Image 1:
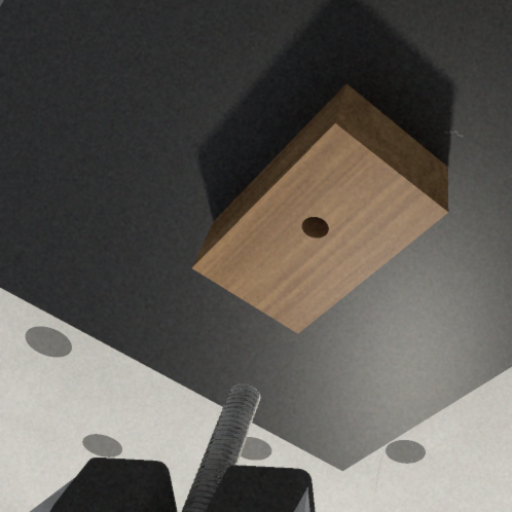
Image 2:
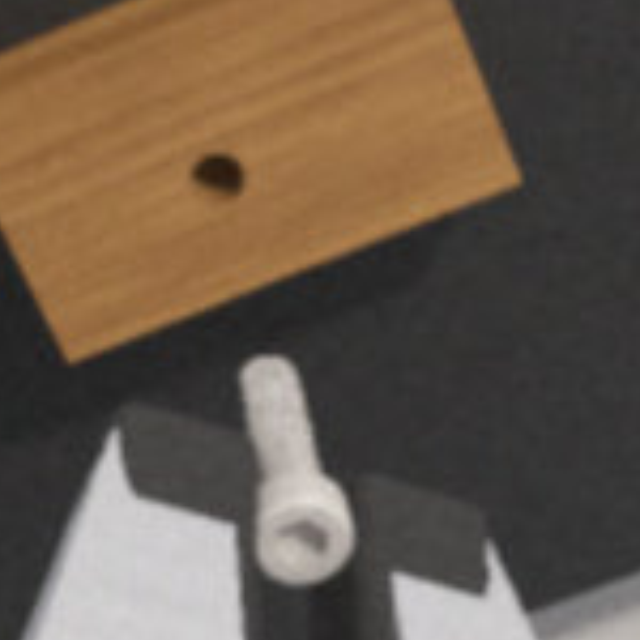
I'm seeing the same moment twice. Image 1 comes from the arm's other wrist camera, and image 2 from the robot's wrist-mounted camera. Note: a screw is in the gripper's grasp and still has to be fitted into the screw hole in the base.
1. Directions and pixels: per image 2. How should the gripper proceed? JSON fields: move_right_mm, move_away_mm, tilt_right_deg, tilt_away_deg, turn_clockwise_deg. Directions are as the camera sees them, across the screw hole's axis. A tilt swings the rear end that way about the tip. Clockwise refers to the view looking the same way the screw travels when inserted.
{"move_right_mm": -2.0, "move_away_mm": -2.6, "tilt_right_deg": -2, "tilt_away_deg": -3, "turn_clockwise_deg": 0}
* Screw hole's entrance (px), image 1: [315, 227]
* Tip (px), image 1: [245, 393]
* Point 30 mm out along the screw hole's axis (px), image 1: [279, 367]
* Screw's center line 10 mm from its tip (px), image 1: [218, 464]
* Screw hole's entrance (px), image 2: [217, 178]
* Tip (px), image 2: [268, 382]
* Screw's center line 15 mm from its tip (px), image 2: [291, 492]
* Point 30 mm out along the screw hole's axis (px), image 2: [232, 320]
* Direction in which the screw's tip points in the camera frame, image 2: [-0.04, -0.53, 0.85]
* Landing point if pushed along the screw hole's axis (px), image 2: [245, 205]
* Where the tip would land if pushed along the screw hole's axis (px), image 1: [296, 221]
